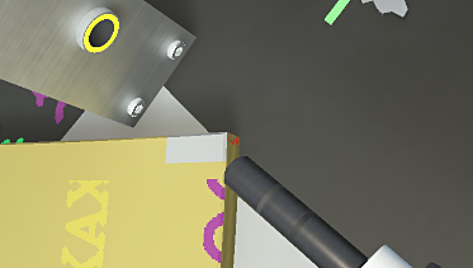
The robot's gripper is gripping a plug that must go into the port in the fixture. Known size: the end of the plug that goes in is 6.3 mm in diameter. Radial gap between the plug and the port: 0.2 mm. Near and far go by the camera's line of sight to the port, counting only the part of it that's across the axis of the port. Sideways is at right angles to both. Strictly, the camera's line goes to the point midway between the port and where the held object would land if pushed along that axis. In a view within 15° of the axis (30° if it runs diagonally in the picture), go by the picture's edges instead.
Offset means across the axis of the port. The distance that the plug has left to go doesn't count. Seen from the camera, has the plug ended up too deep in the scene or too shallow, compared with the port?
Too deep
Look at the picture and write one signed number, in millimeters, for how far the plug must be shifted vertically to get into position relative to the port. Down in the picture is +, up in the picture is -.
-4 mm
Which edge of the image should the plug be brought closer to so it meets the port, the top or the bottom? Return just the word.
top
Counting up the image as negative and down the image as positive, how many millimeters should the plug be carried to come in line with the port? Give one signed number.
-4 mm
